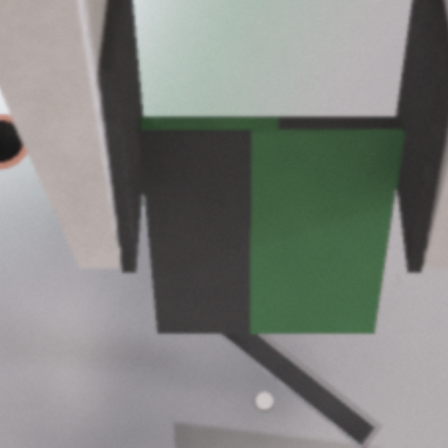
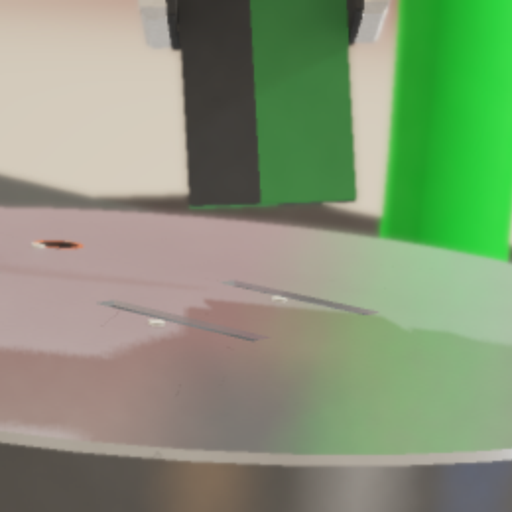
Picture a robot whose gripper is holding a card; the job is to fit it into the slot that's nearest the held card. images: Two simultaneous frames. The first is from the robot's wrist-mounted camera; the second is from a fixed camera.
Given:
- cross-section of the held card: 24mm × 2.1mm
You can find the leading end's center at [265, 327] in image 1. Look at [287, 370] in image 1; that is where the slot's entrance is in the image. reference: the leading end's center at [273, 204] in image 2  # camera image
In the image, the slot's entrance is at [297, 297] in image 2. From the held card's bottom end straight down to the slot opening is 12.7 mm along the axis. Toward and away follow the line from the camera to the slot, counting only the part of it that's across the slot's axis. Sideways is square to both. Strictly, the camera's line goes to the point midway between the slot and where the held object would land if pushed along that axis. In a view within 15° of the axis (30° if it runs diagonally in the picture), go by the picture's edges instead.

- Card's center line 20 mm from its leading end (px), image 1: [268, 209]
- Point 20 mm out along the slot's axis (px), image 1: [318, 325]
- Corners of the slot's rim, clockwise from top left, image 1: [215, 299], [376, 426], [363, 445], [201, 316]
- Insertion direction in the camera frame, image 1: [-0.12, 0.40, 0.91]
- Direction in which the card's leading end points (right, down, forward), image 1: [0.00, 0.68, 0.73]
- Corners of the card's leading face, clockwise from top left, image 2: [188, 206], [357, 200], [356, 203], [189, 209]
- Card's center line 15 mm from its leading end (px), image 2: [267, 100]
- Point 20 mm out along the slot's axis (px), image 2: [309, 156]
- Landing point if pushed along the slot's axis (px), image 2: [266, 292]
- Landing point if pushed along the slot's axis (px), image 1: [251, 356]
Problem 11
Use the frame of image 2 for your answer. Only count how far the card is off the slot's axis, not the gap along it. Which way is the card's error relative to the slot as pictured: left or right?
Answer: Left
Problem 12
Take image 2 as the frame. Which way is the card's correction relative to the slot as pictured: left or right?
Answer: Right
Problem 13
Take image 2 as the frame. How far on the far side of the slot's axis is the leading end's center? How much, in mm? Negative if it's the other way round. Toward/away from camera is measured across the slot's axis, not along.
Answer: 1
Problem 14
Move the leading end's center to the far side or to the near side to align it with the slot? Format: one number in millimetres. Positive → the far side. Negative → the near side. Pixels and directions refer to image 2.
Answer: -1
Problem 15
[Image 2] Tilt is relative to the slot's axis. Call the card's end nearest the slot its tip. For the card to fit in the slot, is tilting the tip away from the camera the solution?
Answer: Yes
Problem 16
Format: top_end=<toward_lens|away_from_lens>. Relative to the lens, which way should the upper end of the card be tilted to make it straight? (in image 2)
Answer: top_end=toward_lens
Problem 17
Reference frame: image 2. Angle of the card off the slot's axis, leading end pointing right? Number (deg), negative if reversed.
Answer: 8
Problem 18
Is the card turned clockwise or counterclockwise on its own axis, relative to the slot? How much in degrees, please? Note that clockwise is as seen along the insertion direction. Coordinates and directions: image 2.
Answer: 37 deg counterclockwise
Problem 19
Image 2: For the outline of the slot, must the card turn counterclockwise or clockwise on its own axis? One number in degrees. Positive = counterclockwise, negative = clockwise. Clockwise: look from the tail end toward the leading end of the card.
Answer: -37
